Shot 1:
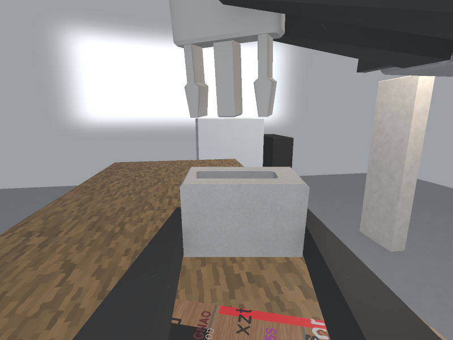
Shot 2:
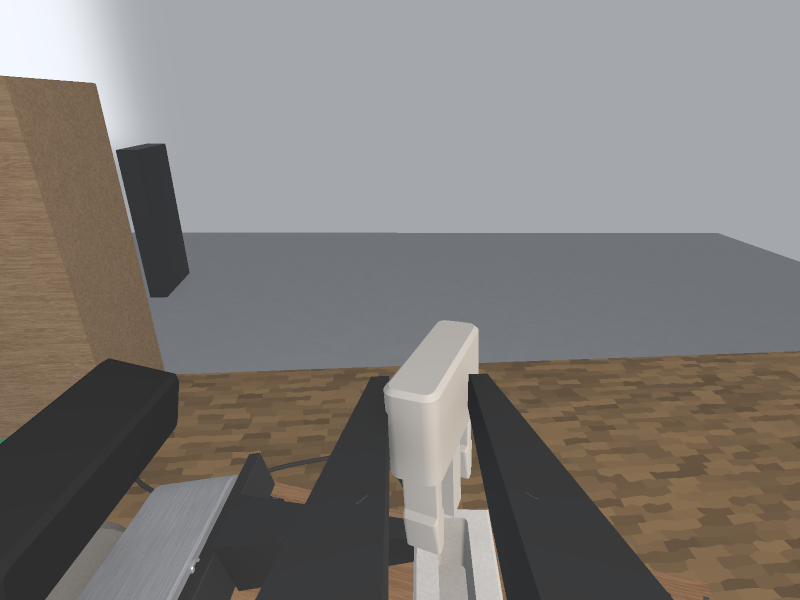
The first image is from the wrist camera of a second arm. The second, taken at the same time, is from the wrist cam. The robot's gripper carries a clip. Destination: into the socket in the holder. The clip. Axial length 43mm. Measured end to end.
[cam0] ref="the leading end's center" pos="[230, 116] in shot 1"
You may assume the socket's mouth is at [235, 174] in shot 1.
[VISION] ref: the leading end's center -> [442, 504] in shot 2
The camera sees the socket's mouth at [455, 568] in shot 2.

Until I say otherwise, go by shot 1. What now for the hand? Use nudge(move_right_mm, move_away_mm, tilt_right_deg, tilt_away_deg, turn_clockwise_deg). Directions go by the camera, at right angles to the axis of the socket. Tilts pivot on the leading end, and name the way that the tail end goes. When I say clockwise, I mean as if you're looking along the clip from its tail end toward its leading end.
nudge(2.0, 3.7, 3, 2, -21)
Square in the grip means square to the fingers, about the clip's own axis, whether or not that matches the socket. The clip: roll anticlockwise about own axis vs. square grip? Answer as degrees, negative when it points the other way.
-24
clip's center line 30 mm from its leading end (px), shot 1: [225, 10]
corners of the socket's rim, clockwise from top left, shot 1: [196, 171], [274, 171], [279, 178], [193, 178]
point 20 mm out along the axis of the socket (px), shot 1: [236, 119]
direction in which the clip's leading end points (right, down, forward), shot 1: [0.05, 0.95, 0.31]
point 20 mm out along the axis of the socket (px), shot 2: [457, 515]
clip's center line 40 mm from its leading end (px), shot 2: [436, 364]
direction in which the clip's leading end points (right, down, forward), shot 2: [0.06, 0.93, 0.37]
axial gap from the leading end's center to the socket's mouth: 21.3 mm
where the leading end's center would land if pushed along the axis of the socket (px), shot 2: [441, 560]
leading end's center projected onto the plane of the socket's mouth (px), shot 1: [230, 177]
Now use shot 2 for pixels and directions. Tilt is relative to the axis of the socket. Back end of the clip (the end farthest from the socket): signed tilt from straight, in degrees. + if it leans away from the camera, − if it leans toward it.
3°
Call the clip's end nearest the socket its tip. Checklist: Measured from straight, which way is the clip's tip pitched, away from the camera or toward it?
The tip is pitched 3° toward the camera.
